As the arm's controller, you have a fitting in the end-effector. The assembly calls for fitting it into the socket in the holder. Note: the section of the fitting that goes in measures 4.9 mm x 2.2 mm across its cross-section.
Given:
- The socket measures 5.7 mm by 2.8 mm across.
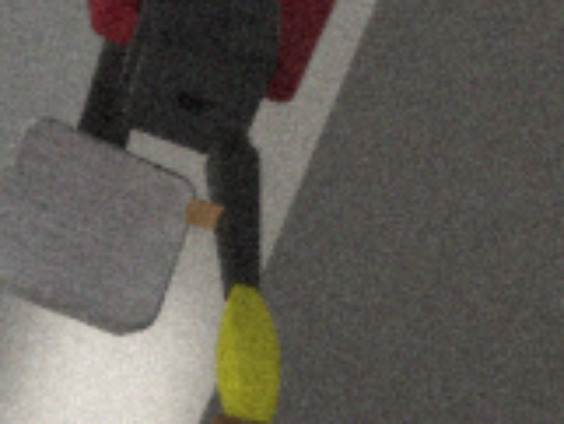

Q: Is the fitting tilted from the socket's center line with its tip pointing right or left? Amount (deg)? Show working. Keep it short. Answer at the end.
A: Tip at (230, 137)
30 mm back along its center line: (241, 284)
If it were straight, that would be at (217, 277)
The difference has a component of 24.7 px right
At about 8.57 px/mm, that's 24.7 / 8.57 = 2.9 mm
Its back end leans asin(2.9 / 30) = 6° that way, so its tip points left
So: 6 degrees left
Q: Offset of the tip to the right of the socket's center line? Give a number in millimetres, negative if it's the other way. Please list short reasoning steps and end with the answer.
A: Tip at (230, 137), socket at (193, 104)
Gap along the axis ≈ 10.7 mm
Pushed straight in, it lands at (234, 95)
Its miss has a component of 39.3 px right
Scale that way ≈ 7.24 px/mm
Offset = 39.3 / 7.24 = 5.4 mm
So: 5.4
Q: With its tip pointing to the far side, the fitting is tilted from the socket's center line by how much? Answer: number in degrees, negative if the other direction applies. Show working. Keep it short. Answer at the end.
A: If it were straight, the fitting would be seen about 32° from end-on
It's seen about 34° from end-on
Its back end leans 34 - 32 = 2° to the far side, so its tip points to the near side
So: -2
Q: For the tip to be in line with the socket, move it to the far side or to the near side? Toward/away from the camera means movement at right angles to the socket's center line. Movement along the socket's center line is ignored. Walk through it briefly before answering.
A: Tip at (230, 137), socket at (193, 104)
Gap along the axis ≈ 10.7 mm
Pushed straight in, it lands at (234, 95)
Its miss has a component of 15.4 px to the near side
Scale that way ≈ 6.48 px/mm
Offset = 15.4 / 6.48 = 2.4 mm
So: Far side
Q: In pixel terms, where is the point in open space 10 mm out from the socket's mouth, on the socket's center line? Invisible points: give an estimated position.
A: (188, 144)
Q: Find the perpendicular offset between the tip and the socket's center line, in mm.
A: 5.9
